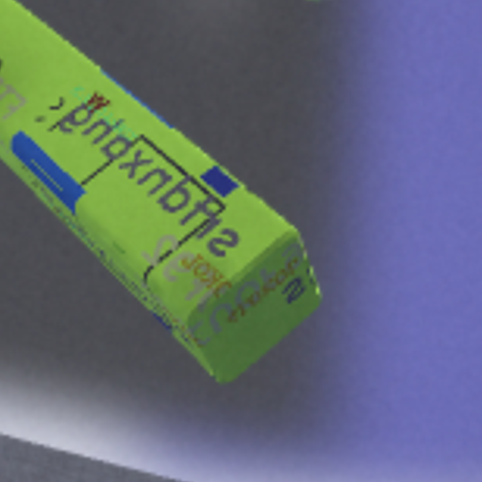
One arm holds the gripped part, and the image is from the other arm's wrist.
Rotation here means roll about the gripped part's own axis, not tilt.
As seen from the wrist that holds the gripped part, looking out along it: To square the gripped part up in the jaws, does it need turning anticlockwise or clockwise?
Clockwise
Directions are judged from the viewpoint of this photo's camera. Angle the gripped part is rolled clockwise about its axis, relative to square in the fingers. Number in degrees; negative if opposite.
19
